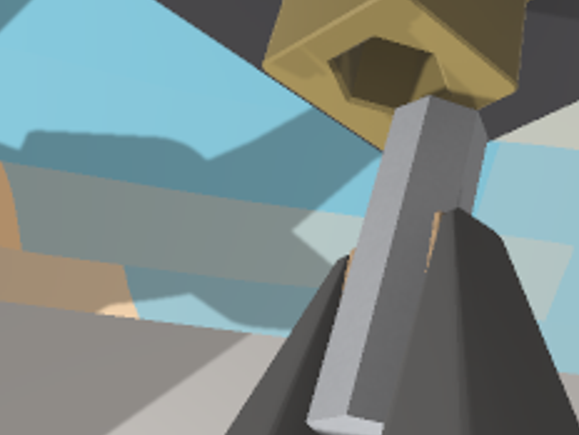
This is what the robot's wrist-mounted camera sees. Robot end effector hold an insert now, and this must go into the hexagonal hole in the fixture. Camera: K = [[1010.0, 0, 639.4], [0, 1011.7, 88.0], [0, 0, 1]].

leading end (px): (442, 123)
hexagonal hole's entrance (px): (391, 79)
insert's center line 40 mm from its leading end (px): (366, 429)
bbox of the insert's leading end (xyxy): [397, 96, 486, 148]
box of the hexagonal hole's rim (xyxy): [334, 41, 446, 113]
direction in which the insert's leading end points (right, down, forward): [0.09, -0.80, 0.59]
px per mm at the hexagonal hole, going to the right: 8.2
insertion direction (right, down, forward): [0.00, -0.76, 0.65]
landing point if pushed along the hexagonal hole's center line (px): (443, 118)
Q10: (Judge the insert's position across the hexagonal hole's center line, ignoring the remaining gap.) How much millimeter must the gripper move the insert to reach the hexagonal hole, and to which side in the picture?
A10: 7 mm to the left
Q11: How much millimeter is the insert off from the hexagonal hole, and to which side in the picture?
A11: 7 mm to the right
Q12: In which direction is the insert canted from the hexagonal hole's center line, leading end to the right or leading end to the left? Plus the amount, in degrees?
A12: right, 4 deg
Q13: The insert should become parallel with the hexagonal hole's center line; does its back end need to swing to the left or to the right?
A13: right
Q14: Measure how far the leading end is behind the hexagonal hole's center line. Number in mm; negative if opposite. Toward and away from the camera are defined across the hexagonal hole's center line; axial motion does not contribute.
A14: +6
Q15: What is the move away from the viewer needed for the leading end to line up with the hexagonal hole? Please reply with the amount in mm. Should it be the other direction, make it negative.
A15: -6
